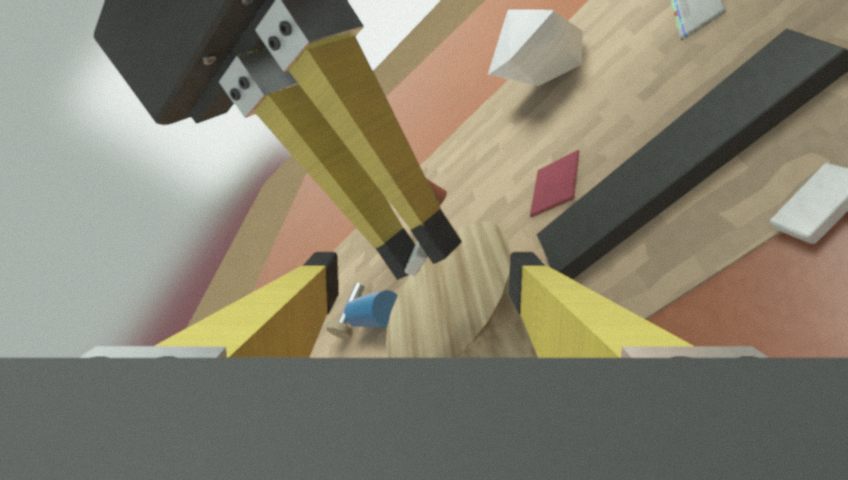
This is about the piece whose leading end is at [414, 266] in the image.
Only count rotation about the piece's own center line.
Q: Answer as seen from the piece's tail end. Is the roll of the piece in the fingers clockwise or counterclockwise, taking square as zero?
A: Clockwise
